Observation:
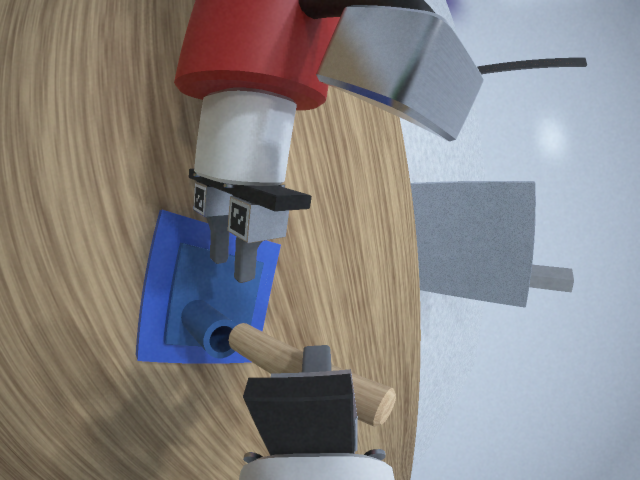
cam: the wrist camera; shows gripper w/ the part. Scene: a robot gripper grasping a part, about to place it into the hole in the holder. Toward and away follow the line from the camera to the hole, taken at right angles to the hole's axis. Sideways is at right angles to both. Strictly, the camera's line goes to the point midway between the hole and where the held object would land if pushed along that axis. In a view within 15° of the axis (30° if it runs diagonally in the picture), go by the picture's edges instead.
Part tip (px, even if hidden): (239, 336)
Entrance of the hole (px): (222, 339)
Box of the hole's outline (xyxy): [209, 325, 235, 352]
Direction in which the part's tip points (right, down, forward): [-0.79, -0.11, 0.60]
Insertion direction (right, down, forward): [-0.71, -0.07, 0.71]
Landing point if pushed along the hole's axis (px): (229, 328)
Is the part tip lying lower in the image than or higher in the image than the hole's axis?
Higher
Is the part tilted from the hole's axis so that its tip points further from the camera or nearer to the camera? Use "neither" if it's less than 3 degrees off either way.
Nearer
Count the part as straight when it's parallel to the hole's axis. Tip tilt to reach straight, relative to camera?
6.9° away from the camera.
